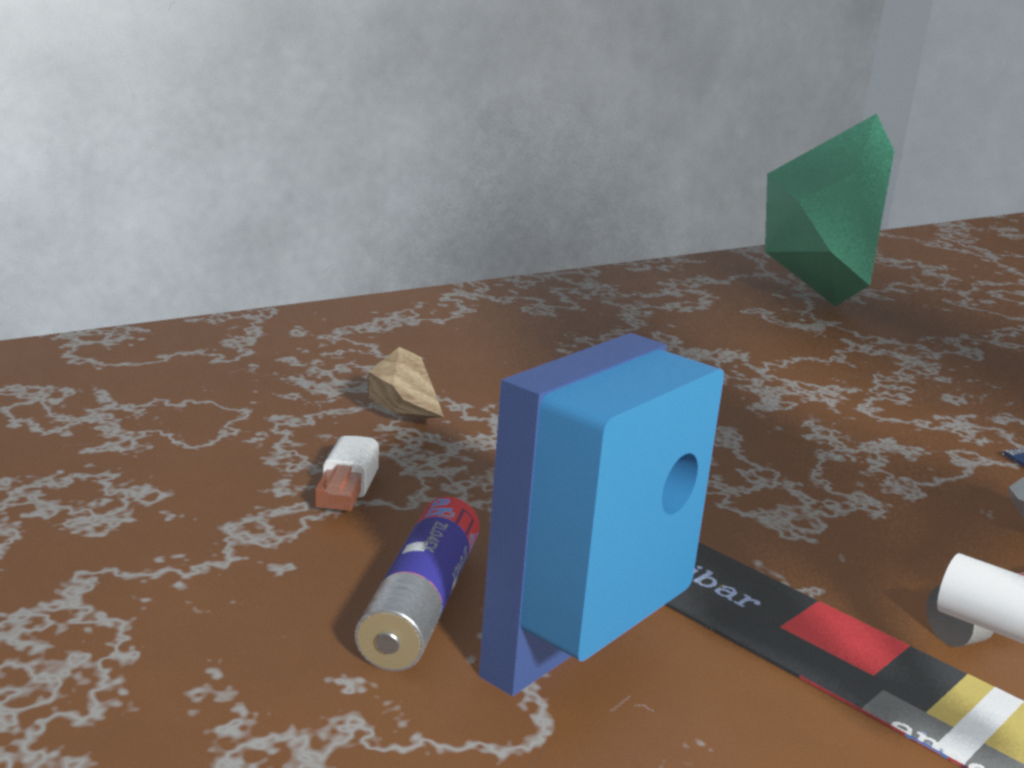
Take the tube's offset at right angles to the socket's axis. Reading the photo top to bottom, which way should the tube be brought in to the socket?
Toward the bottom
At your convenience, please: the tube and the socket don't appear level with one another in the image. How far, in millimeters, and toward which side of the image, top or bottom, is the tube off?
Toward the top, 2.1 mm
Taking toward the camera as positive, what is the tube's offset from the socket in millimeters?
2.8 mm
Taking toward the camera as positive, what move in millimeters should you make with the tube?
-2.8 mm
